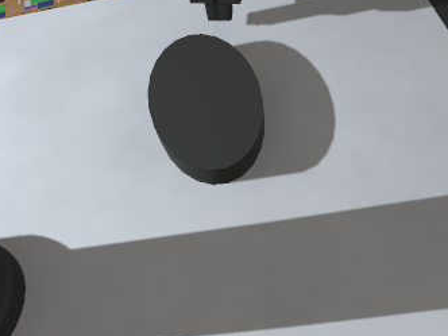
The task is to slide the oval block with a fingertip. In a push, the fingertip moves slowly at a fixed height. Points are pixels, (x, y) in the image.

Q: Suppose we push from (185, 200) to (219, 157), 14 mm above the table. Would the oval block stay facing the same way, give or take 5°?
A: No
